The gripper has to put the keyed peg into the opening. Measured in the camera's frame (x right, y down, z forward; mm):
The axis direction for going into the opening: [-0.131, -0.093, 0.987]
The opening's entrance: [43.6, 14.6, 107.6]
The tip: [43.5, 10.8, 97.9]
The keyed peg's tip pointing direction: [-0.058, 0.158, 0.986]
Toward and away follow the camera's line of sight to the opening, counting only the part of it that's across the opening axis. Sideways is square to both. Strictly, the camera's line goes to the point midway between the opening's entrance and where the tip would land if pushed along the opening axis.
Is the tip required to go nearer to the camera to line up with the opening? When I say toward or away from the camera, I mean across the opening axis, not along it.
No

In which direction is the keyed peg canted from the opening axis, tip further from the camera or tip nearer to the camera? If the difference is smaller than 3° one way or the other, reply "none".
Further

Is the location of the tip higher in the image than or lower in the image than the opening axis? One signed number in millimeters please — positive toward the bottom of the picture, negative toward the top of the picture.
-3.9

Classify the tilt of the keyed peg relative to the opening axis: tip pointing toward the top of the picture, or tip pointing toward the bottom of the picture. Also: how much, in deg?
Down, 12°
